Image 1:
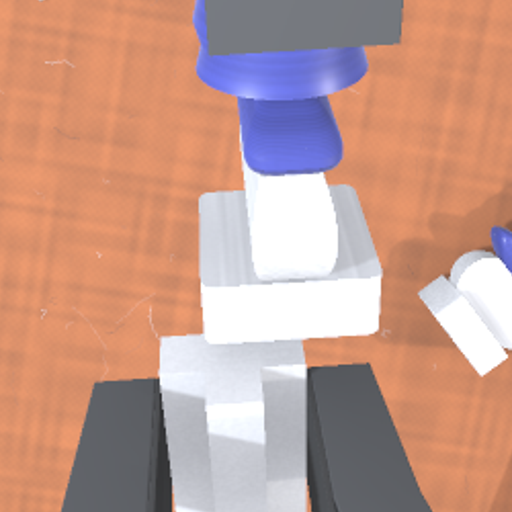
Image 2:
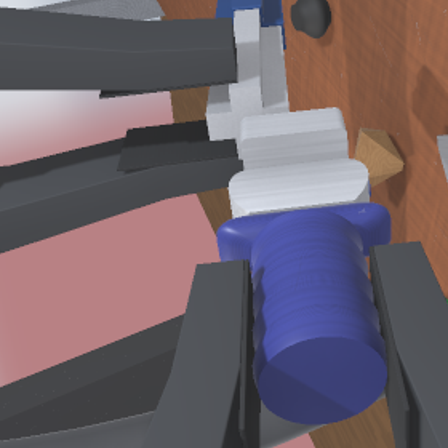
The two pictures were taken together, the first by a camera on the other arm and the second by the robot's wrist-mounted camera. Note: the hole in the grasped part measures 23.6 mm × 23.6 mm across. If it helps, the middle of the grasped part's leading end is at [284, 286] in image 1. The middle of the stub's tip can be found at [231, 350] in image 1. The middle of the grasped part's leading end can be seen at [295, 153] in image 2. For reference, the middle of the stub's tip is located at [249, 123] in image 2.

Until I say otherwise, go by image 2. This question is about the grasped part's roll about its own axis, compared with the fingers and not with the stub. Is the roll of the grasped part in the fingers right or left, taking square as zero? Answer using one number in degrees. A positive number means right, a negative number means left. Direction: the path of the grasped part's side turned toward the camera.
0

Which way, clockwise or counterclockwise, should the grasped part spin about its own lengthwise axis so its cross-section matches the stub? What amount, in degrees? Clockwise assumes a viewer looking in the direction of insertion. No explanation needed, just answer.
0°

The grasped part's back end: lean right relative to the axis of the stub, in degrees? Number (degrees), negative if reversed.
1

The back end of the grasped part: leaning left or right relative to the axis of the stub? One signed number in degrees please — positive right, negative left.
1

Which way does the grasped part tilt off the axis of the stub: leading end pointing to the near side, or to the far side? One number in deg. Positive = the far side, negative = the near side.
0

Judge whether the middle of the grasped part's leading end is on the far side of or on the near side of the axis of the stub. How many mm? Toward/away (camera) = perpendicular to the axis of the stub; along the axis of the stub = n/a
far side, 9.0 mm

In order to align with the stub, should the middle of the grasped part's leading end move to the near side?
yes
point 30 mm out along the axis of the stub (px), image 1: [221, 190]
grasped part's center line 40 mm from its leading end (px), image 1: [281, 68]
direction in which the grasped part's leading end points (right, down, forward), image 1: [0.03, 0.87, 0.49]
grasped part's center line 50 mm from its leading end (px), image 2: [310, 283]
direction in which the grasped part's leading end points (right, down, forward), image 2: [-0.10, -0.45, 0.89]
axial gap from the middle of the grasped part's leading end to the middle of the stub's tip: 2.7 mm
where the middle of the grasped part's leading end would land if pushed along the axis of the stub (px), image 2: [294, 148]
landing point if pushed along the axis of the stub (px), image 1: [284, 299]
